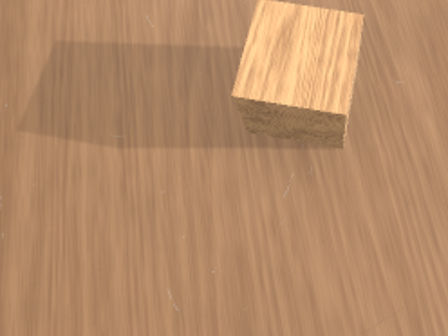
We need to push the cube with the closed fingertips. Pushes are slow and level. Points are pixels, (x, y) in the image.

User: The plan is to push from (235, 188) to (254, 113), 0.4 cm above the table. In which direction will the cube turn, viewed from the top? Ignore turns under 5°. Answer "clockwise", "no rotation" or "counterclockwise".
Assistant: clockwise
